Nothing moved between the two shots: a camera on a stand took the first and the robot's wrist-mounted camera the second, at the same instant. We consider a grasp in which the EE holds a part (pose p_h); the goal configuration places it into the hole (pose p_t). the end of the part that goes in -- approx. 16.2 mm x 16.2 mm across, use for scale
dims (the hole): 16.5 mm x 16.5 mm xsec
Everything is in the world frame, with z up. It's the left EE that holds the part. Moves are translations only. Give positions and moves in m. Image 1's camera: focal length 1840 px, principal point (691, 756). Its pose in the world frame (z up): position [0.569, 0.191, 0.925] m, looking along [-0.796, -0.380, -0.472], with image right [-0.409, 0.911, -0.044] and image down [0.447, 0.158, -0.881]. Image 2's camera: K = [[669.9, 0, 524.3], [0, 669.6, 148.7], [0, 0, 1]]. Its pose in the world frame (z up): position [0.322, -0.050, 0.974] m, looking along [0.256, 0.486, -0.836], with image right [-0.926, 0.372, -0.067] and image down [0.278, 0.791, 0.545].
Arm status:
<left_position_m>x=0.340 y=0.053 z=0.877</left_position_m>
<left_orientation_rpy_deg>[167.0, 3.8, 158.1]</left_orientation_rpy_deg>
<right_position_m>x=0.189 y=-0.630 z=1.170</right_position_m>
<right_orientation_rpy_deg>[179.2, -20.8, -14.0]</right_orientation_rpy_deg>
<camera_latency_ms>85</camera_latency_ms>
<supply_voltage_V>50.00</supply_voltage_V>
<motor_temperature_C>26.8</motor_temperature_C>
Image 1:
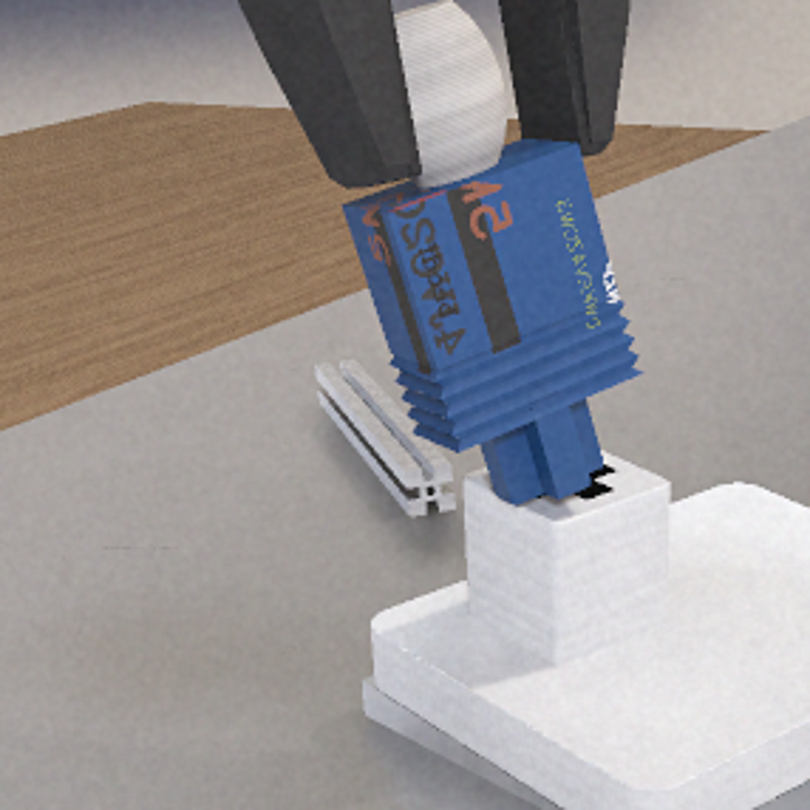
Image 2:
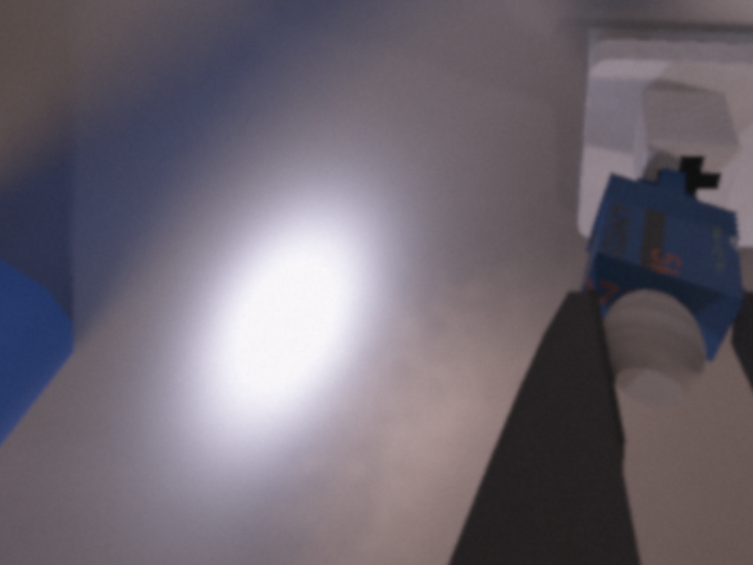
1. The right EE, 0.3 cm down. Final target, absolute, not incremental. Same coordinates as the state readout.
x=0.189 y=-0.630 z=1.167
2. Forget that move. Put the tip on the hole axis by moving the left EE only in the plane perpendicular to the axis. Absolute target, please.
x=0.333 y=0.052 z=0.877
